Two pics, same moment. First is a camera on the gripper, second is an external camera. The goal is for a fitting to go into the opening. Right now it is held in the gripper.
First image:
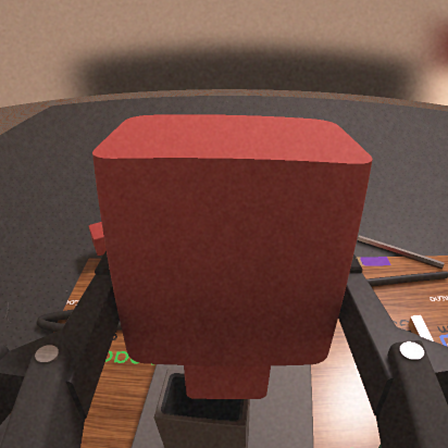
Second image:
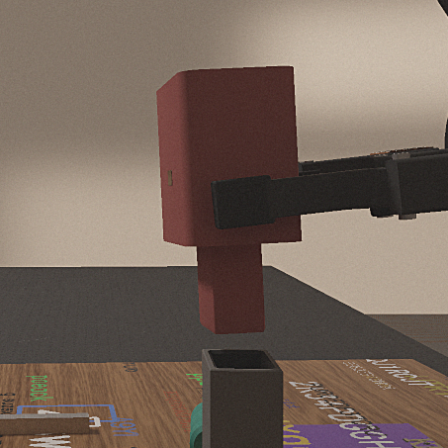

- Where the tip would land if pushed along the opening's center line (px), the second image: (231, 353)

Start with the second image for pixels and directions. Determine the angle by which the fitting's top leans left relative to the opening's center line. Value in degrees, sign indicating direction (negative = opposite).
3

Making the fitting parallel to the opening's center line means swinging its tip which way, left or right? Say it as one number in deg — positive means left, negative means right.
3

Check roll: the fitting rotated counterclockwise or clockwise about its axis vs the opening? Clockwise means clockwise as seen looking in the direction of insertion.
Counterclockwise

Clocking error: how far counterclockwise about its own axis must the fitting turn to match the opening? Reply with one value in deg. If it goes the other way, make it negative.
-7
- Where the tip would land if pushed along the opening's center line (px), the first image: (227, 394)
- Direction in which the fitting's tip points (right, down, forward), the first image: [-0.04, 0.86, 0.51]
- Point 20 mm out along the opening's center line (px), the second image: (239, 295)
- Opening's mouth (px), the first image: (203, 396)
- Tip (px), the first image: (226, 380)
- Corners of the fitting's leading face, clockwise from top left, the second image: (200, 324), (245, 321), (264, 332), (216, 334)
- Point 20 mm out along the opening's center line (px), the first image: (199, 361)

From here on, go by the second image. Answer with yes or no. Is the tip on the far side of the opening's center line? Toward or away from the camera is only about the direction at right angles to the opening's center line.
Yes

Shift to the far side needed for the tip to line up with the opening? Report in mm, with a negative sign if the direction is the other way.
-8
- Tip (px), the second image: (231, 327)
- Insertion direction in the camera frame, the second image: [0.01, 1.00, 0.04]
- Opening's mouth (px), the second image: (240, 358)

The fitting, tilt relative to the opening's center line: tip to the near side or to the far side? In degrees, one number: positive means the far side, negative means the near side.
-2

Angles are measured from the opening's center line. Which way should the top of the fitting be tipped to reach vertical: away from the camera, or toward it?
toward
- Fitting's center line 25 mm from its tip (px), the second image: (227, 251)
